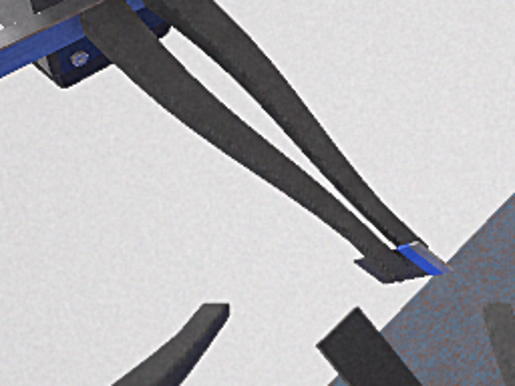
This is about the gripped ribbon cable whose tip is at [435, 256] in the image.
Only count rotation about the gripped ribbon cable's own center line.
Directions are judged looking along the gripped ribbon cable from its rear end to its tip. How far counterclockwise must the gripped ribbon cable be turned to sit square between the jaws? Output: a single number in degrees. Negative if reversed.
18
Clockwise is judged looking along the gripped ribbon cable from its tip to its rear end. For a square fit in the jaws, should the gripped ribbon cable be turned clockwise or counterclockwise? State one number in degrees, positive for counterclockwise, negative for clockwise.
-18
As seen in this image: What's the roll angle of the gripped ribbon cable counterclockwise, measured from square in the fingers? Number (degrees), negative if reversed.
18
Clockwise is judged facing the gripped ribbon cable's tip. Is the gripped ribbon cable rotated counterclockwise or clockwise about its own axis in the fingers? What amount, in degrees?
Counterclockwise, 18 degrees
